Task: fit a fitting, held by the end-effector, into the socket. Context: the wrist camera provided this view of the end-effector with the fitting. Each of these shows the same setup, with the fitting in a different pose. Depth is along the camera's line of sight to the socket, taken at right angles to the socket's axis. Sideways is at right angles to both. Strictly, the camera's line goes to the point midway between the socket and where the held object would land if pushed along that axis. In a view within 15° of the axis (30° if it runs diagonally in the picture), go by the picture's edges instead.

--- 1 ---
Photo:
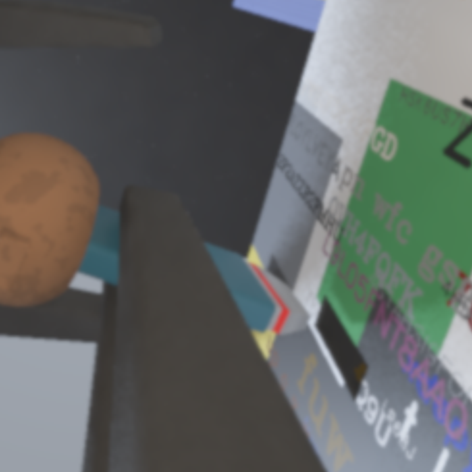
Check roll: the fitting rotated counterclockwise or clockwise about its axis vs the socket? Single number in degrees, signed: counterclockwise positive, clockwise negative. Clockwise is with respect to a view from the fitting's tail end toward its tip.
5
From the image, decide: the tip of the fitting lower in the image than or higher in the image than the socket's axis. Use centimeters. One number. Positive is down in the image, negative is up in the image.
-0.4
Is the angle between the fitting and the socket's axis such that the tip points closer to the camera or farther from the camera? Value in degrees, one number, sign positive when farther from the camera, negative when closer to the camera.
11
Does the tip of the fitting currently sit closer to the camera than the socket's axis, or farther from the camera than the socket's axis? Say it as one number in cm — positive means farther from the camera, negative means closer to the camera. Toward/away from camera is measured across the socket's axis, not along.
0.6
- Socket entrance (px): (338, 343)

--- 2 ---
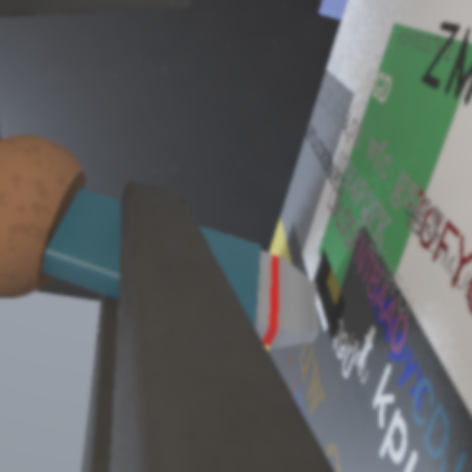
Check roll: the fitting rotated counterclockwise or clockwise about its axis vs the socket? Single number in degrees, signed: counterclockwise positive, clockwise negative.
-16
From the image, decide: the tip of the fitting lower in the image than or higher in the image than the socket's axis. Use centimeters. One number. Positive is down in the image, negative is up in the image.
0.4
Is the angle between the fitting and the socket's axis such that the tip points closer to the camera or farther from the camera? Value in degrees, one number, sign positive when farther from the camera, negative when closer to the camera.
-2
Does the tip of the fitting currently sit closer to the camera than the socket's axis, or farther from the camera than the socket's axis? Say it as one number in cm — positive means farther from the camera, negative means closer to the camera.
-0.1
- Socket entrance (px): (327, 290)

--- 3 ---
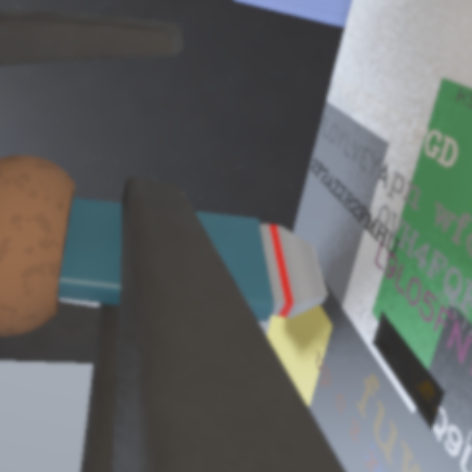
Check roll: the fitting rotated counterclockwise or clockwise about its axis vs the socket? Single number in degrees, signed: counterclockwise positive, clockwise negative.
-24
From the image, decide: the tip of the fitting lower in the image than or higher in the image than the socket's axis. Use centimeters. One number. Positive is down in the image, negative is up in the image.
-1.1
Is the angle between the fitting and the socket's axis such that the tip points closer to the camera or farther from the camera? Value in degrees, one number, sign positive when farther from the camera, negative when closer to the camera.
-3
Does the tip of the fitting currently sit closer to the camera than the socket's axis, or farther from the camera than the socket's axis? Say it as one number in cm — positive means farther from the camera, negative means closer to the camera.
0.4
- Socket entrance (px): (404, 365)

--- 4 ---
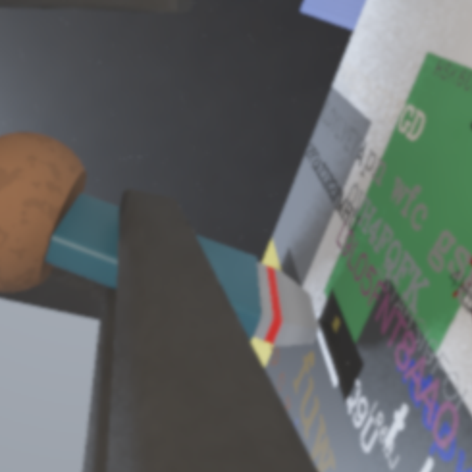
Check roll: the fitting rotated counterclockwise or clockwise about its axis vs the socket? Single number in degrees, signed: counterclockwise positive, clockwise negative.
0
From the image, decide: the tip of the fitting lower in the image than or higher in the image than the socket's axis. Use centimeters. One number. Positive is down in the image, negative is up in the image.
-0.2
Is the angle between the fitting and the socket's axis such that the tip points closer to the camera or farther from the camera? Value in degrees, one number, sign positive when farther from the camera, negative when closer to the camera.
-3
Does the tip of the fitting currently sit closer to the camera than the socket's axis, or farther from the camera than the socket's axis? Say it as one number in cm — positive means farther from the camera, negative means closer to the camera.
0.5
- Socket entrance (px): (338, 340)

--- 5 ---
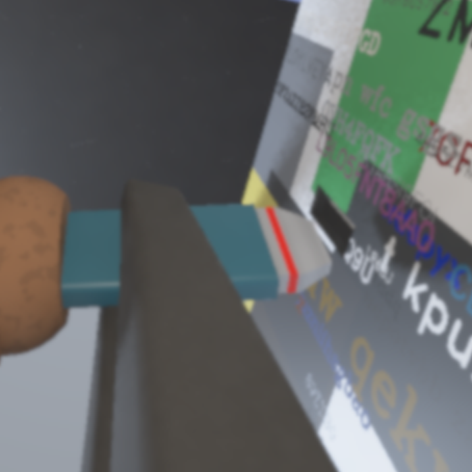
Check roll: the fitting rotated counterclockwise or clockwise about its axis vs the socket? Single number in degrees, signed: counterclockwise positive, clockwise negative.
-16
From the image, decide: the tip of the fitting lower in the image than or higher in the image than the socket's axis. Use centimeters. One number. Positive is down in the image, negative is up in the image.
0.5
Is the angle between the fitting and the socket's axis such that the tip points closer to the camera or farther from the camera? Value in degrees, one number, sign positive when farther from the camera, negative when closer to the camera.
-7
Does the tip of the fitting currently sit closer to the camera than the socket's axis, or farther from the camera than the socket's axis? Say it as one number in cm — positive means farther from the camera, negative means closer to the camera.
-0.9
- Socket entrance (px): (329, 218)

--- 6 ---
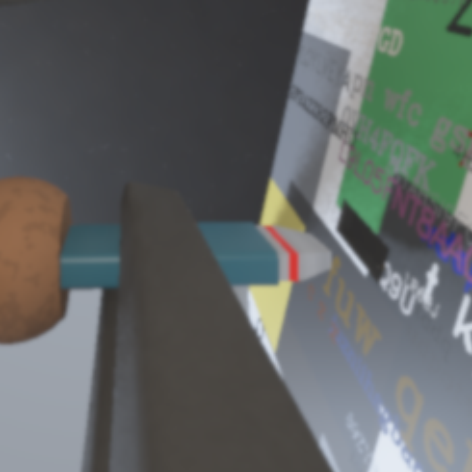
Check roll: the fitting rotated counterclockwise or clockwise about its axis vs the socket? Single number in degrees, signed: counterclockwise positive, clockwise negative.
12
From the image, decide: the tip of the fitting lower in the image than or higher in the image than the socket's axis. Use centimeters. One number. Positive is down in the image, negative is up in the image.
0.3
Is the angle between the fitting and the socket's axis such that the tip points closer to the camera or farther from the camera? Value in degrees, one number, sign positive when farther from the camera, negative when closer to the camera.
-4
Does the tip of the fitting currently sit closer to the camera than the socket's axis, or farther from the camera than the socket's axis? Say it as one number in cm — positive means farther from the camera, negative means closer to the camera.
-0.1
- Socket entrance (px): (359, 238)

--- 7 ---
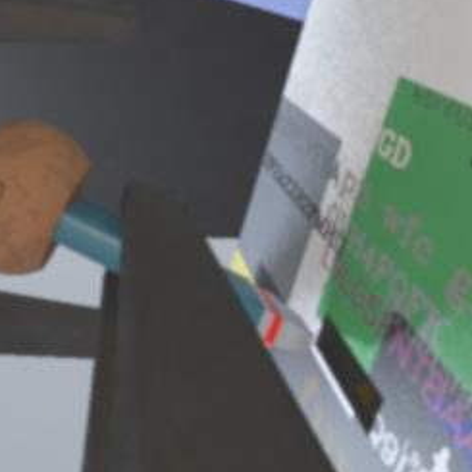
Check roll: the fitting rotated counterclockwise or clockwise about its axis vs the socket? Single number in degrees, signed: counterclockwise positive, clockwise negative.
17
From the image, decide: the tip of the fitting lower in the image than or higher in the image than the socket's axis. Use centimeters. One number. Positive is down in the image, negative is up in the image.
-0.4
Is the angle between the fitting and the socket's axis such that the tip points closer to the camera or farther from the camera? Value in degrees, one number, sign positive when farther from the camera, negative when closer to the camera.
-7
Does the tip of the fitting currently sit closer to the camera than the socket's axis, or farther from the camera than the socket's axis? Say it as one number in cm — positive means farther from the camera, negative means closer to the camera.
0.5
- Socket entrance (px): (345, 368)

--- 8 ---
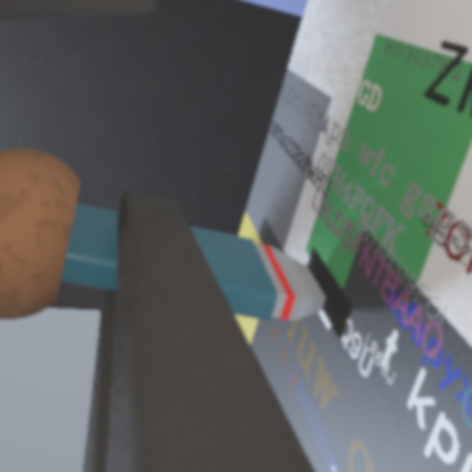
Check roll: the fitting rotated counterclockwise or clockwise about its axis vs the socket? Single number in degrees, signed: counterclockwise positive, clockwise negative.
0
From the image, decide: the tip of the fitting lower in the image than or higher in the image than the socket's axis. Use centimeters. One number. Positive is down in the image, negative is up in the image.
0.0
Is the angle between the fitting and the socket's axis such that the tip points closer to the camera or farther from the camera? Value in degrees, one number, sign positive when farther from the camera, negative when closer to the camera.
0
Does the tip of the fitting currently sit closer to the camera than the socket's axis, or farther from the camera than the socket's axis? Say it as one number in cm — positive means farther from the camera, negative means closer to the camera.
0.0
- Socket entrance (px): (325, 289)
